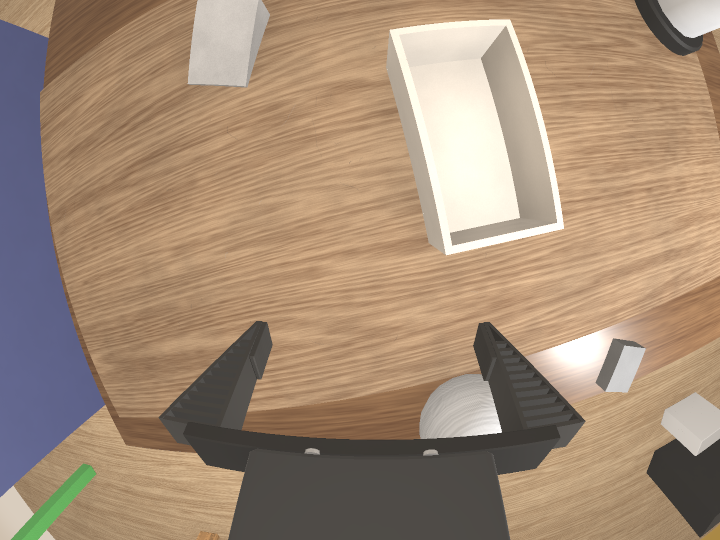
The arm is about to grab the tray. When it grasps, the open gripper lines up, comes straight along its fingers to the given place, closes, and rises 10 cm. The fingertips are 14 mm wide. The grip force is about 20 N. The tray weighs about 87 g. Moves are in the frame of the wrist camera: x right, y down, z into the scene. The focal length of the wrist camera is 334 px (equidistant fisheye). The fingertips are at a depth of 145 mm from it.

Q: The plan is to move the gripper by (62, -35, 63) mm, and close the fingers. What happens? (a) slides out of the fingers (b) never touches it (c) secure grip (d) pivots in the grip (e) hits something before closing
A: b
